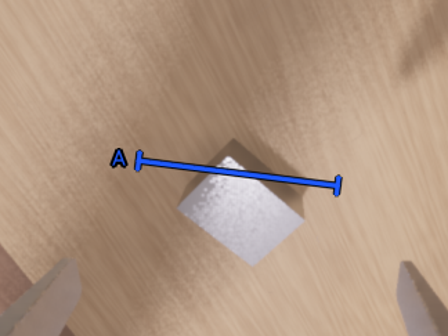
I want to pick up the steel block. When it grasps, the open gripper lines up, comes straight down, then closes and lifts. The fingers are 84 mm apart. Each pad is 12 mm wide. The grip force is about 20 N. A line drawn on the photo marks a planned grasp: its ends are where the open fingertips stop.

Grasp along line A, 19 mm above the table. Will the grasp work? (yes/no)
no
